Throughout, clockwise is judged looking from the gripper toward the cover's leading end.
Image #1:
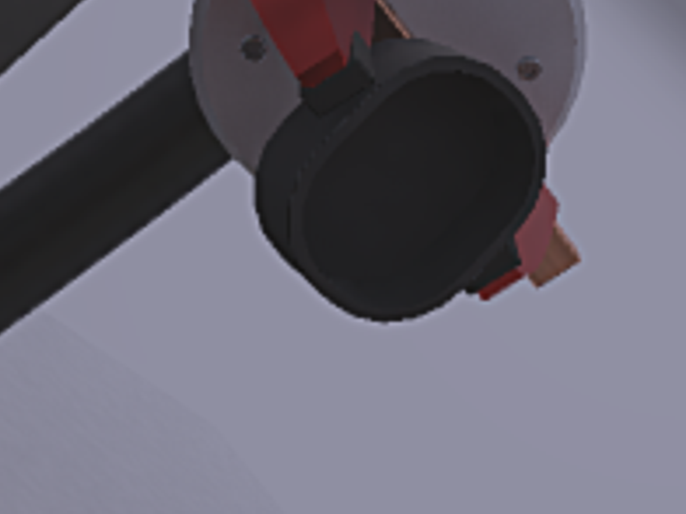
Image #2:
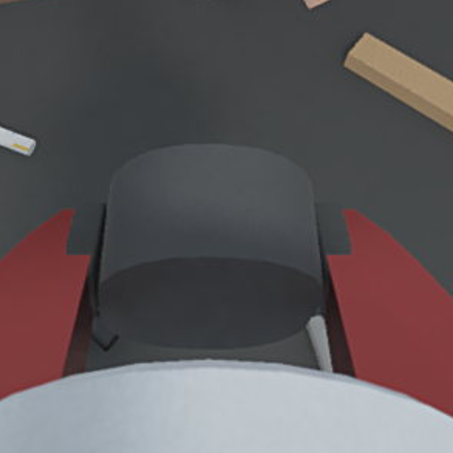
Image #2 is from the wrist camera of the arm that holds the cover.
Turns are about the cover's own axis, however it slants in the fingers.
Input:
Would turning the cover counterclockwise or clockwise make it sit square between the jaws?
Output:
counterclockwise

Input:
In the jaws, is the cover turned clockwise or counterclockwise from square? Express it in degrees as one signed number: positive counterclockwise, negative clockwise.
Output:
-4.9

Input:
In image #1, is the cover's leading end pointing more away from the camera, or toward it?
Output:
toward
